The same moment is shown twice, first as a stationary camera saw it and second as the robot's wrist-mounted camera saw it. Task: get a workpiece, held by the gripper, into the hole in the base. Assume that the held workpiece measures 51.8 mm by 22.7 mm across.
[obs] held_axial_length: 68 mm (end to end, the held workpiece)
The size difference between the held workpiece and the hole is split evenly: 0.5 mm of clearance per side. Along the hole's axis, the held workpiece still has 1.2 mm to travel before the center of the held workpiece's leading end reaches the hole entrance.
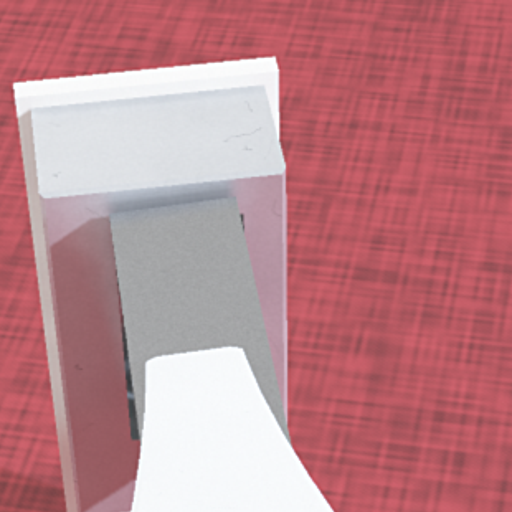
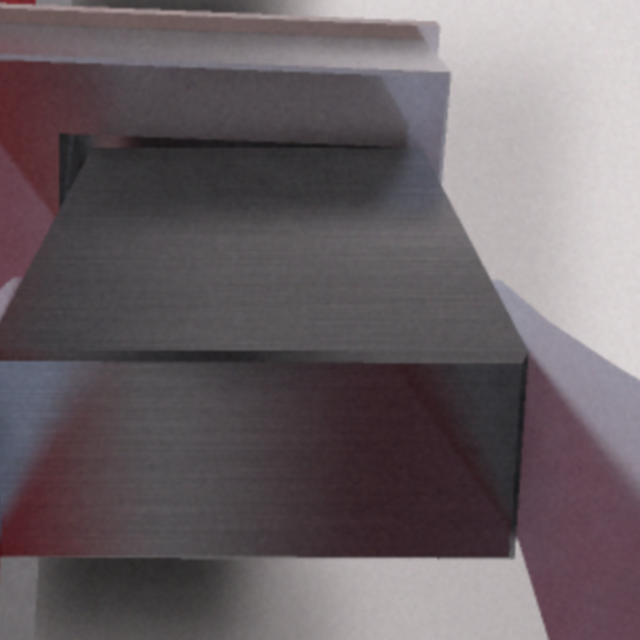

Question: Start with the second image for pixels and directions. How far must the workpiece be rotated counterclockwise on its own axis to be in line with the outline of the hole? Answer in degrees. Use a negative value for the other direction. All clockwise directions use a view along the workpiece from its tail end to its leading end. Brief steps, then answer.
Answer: Across its leading end, its midline runs from (100, 214) to (414, 215)
Matched to the hole, that would run from (100, 208) to (413, 220)
So it's rolled about 2° counterclockwise
Answer: -2
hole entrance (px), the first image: (184, 332)
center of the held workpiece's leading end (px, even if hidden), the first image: (183, 314)
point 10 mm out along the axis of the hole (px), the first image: (190, 367)
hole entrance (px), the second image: (223, 210)
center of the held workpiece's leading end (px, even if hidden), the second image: (257, 214)
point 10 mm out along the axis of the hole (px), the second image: (220, 233)
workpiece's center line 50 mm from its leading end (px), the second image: (256, 371)
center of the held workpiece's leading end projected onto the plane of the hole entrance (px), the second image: (257, 211)
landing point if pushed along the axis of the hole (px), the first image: (183, 310)
